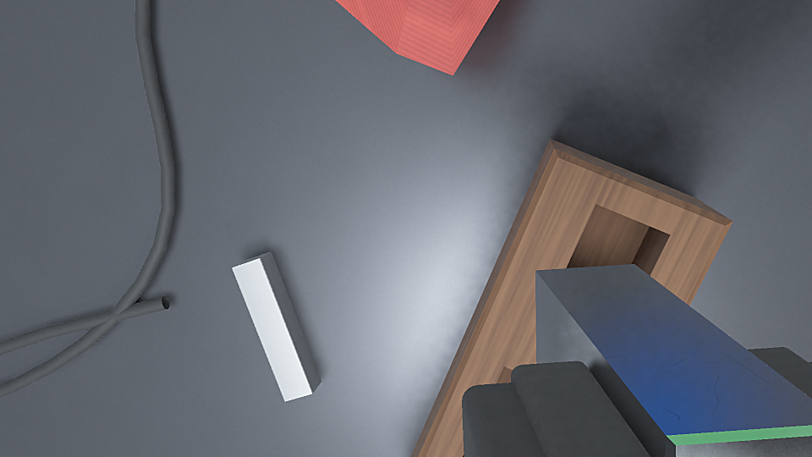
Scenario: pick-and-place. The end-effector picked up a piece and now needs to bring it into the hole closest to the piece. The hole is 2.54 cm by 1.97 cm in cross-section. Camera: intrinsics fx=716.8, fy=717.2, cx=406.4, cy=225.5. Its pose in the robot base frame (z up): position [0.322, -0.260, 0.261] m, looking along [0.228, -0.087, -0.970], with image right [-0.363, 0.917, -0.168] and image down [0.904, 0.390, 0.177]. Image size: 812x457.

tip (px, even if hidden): (583, 329)
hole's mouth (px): (611, 264)
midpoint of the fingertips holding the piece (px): (649, 421)
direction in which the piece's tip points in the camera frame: [-0.04, -0.22, 0.98]

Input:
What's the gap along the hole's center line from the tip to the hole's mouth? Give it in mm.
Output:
Hard to tell when looking along the axis: probably 55 to 75 mm. A side view would settle it.
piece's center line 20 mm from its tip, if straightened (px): (594, 376)
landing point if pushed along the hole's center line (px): (564, 245)

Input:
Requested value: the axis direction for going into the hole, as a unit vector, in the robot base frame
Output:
[0.00, 0.00, -1.00]

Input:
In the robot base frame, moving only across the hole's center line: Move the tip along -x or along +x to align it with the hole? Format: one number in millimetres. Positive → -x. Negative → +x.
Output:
0.1

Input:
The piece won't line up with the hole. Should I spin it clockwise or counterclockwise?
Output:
Spin it 24.5° clockwise.

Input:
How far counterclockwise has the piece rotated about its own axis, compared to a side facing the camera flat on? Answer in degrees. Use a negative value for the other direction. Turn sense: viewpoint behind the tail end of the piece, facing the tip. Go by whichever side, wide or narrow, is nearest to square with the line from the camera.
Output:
-35.8

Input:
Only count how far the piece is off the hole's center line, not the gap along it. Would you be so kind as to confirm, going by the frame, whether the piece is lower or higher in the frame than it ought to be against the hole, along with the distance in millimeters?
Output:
Higher, 4.6 mm

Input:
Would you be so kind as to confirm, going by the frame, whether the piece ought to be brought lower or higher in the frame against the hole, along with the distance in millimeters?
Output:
Lower, 4.6 mm

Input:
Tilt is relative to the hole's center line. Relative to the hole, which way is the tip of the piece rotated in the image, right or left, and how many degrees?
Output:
Left, 12.2 degrees

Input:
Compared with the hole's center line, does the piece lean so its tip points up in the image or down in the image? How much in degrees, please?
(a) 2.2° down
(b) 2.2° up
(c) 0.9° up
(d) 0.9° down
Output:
b

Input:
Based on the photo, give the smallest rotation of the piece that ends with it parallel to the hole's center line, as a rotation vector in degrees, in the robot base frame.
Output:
[12, 2, 0]
